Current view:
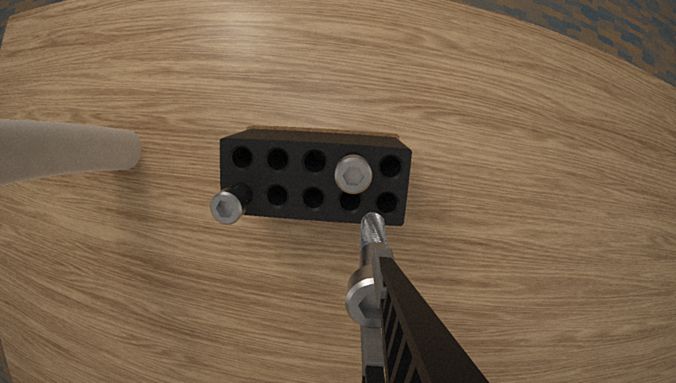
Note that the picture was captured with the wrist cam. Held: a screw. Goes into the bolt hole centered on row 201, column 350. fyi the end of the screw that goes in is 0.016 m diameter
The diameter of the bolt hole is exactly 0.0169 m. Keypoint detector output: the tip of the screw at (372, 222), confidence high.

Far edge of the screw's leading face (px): (373, 232)
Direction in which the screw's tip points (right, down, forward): [0.08, -0.24, 0.97]
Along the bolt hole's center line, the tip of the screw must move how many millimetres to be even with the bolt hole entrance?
Unclear at this size: about 38 to 66 mm. A closer look would help.
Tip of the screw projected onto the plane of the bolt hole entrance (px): (368, 203)
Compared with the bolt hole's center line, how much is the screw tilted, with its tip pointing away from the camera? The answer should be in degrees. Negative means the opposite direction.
2
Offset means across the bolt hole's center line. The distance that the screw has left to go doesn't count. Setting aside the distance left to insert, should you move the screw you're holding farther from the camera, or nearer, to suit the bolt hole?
Nearer
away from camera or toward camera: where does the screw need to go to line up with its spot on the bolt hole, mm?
toward camera, 3.1 mm
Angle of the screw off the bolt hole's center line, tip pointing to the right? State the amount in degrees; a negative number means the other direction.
3
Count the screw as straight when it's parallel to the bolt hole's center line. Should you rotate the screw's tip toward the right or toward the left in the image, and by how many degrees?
Toward the left, 3°
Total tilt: 3 deg
